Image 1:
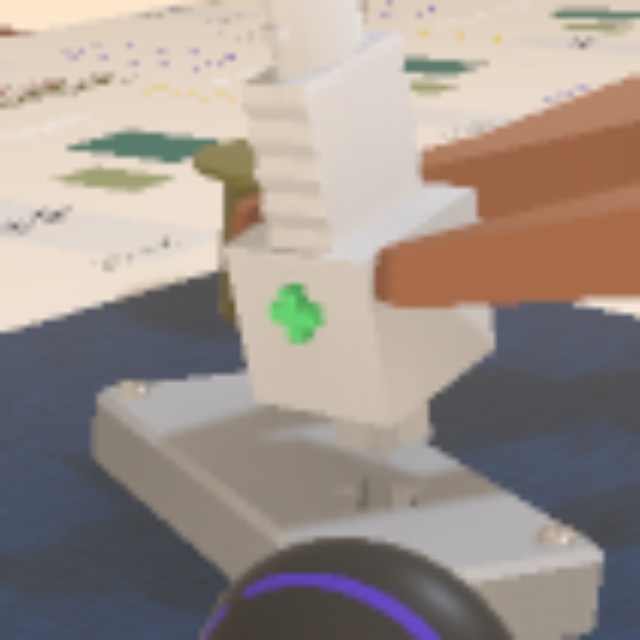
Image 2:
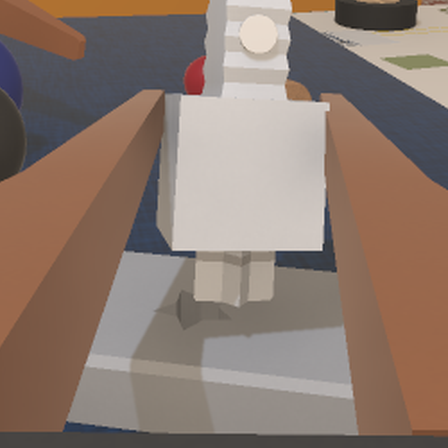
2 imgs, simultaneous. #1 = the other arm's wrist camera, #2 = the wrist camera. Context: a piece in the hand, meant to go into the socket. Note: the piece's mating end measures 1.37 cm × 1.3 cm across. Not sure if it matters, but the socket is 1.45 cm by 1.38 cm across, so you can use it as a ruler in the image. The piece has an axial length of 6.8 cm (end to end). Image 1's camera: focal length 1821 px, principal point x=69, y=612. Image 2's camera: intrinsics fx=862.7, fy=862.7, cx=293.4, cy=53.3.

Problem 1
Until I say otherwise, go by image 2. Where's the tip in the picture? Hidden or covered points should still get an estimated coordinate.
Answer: x=231, y=297
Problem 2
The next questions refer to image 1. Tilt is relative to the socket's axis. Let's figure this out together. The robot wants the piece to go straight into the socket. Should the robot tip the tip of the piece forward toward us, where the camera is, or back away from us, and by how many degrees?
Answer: Forward toward us, 9 degrees.
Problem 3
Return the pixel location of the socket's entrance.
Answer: x=380, y=494
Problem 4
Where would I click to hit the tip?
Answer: x=384, y=437
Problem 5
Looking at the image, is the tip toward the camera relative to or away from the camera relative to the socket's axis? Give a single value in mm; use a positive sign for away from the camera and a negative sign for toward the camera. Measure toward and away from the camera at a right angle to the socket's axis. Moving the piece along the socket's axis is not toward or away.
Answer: +8.9
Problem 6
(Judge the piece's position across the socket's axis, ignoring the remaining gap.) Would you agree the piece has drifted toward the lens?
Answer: No
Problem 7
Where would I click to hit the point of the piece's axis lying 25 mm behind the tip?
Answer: x=358, y=280
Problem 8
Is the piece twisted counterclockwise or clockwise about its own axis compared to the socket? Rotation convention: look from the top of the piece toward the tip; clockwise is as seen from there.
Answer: Counterclockwise
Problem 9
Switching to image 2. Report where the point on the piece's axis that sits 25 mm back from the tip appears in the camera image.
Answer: x=239, y=152
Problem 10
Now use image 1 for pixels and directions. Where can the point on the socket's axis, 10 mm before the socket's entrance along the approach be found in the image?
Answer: x=386, y=427
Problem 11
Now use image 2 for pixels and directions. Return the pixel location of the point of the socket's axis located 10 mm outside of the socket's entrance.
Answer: x=195, y=257
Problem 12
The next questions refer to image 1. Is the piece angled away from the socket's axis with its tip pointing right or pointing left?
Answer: Right
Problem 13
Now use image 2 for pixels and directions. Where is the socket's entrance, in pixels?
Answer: x=195, y=308
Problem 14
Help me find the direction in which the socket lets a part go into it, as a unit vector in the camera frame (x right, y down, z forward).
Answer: [-0.03, 0.98, 0.22]
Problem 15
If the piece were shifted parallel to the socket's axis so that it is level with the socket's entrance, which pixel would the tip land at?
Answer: x=230, y=326
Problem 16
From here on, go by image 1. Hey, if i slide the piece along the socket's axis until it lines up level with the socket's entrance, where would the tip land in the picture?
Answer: x=382, y=472
